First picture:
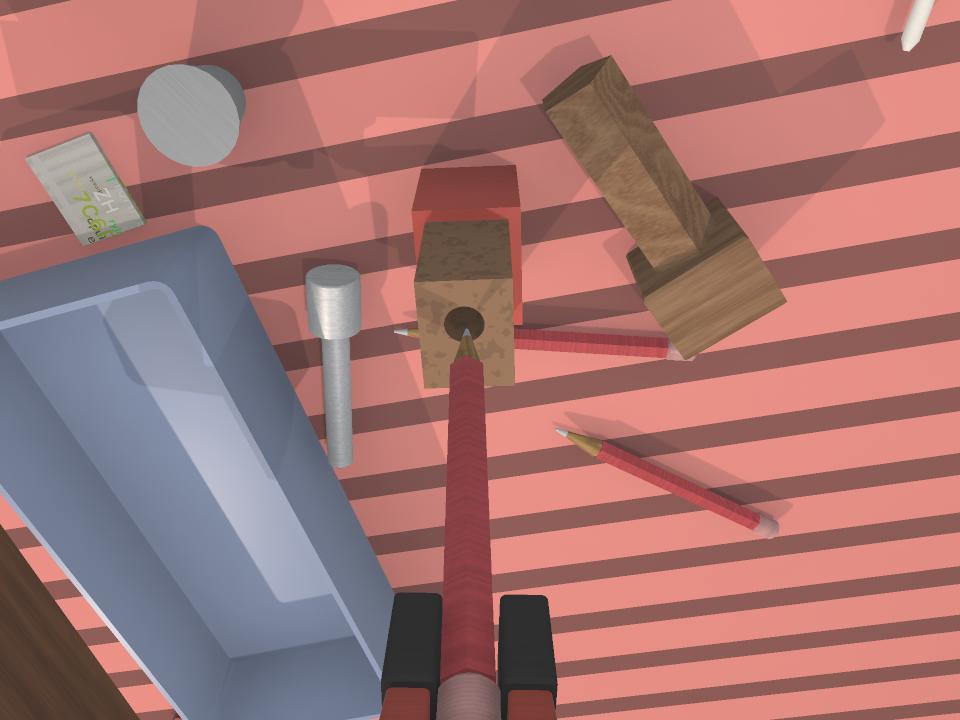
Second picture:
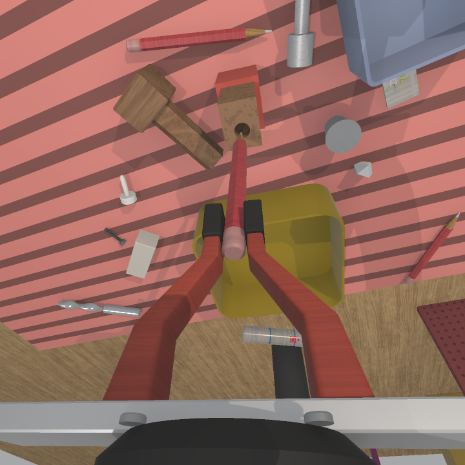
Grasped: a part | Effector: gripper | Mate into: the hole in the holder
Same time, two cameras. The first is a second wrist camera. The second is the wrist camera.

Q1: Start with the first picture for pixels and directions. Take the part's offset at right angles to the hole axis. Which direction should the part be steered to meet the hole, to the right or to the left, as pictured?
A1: It should be steered to the left.

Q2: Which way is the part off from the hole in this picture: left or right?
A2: right
